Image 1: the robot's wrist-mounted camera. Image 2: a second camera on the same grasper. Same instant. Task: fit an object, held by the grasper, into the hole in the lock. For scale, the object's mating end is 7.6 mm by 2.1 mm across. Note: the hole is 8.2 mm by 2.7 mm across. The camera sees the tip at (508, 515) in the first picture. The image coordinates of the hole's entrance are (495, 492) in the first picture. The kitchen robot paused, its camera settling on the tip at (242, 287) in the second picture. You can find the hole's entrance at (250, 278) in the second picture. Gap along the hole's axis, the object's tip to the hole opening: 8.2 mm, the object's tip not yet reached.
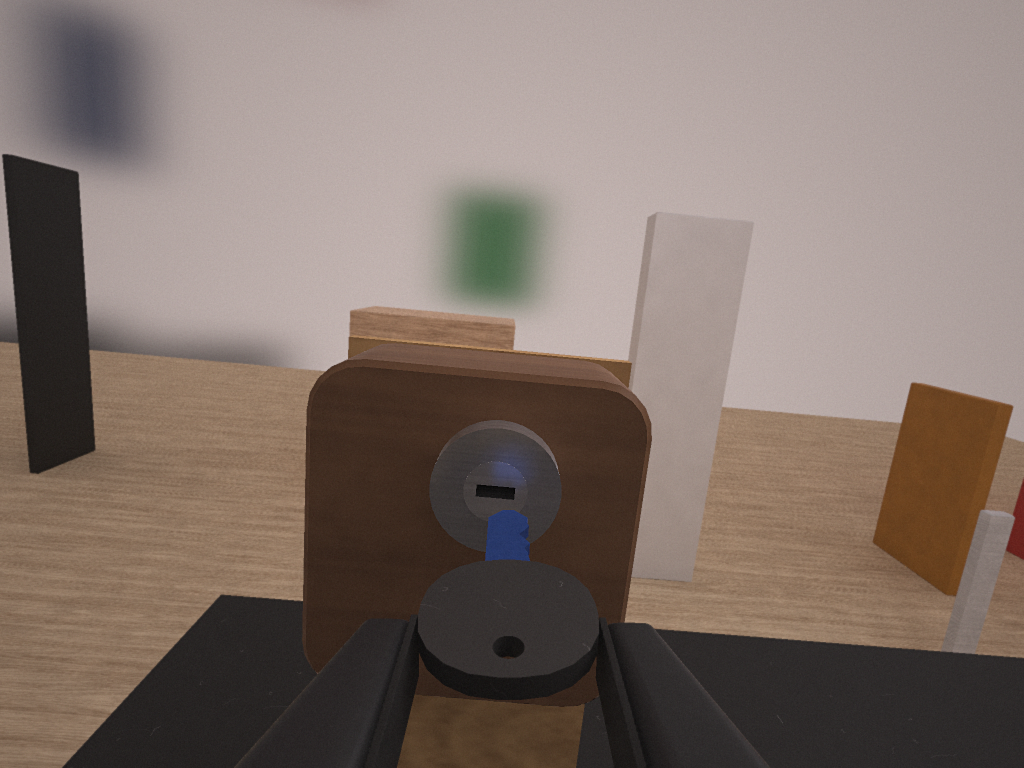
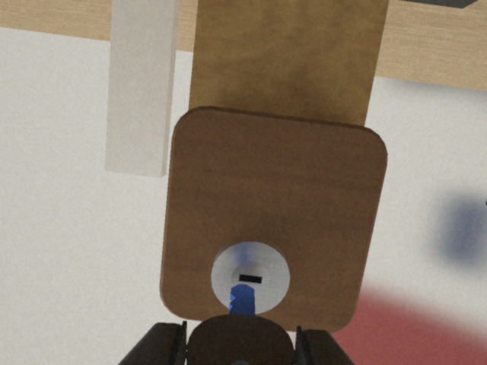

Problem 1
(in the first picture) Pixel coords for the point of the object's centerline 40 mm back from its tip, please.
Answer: (508, 671)
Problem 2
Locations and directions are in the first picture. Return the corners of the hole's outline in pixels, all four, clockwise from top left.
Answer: (476, 484), (515, 487), (514, 499), (475, 496)
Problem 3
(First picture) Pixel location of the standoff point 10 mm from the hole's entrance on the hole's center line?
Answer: (493, 512)
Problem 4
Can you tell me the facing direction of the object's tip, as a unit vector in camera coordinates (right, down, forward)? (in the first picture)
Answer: [-0.01, -0.23, 0.97]
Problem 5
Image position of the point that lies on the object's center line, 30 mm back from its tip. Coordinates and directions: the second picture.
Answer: (240, 348)
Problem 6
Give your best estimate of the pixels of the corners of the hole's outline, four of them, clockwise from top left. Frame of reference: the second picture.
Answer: (239, 273), (262, 276), (261, 283), (238, 281)
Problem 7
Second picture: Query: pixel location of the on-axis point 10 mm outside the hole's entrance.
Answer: (251, 294)
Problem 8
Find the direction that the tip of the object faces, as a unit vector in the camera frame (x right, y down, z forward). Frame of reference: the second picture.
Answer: [0.01, -0.15, 0.99]
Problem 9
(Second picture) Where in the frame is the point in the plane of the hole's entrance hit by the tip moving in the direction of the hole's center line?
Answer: (242, 275)
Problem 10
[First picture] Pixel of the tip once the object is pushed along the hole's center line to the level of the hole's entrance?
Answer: (508, 498)
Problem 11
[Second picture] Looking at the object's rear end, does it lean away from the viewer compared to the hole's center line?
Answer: no
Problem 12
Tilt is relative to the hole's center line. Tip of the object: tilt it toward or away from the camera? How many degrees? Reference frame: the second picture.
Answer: Toward, 2°
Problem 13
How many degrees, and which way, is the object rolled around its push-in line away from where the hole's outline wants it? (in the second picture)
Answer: 4° counterclockwise.
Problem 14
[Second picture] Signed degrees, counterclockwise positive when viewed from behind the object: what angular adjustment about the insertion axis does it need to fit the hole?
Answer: -4
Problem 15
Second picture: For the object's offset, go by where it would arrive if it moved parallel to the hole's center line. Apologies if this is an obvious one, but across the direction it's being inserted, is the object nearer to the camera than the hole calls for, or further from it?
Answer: nearer
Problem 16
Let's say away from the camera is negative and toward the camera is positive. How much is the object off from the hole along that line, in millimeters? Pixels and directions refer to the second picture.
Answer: +1.5 mm
